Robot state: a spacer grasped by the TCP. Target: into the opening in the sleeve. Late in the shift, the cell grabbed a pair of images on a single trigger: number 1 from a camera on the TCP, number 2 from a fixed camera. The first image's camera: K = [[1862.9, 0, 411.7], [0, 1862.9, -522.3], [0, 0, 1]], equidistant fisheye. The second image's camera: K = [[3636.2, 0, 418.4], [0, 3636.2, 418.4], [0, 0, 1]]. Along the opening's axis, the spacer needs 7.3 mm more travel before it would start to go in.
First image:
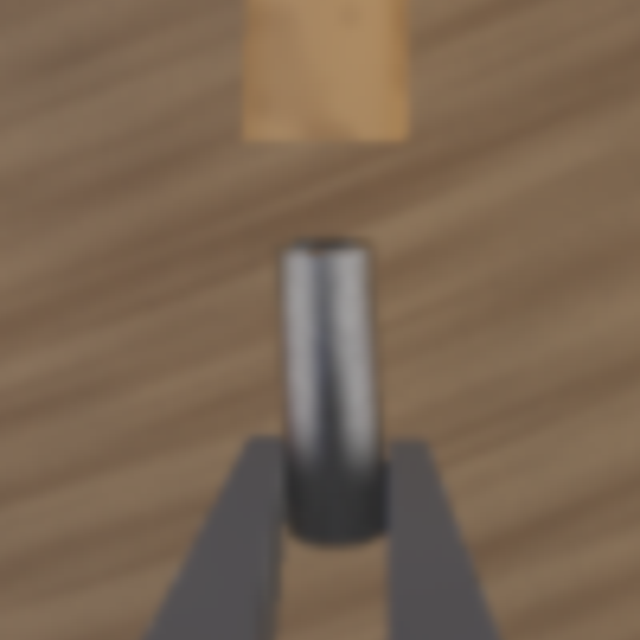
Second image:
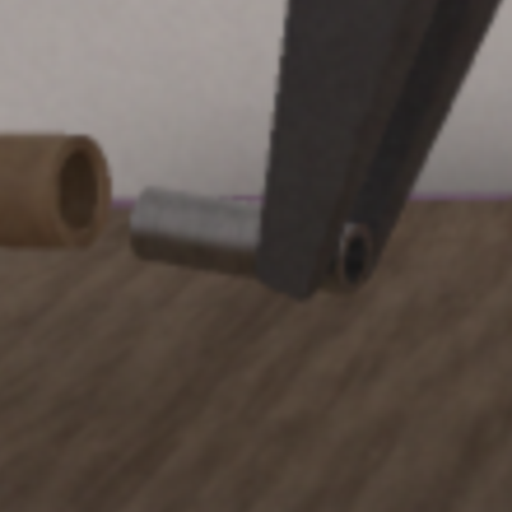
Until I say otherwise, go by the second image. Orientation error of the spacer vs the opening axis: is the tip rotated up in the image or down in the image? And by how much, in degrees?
Up, 8°
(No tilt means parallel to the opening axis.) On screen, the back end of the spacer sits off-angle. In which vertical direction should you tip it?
Up
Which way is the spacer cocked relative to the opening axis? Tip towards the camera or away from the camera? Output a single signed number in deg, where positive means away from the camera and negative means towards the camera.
-4
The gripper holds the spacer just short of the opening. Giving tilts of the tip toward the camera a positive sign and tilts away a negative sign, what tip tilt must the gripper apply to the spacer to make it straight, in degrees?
-4°
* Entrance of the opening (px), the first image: (323, 140)
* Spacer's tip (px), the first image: (324, 244)
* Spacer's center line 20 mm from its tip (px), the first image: (337, 513)
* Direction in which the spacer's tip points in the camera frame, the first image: [-0.04, -0.98, 0.22]
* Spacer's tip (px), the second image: (147, 223)
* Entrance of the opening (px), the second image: (80, 191)
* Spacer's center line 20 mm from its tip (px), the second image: (339, 255)
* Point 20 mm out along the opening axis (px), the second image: (264, 194)
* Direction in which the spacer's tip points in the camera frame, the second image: [-0.90, -0.17, 0.39]
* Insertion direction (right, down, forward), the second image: [-0.89, -0.04, 0.46]
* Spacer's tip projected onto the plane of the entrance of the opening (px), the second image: (81, 221)
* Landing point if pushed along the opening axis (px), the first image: (325, 140)
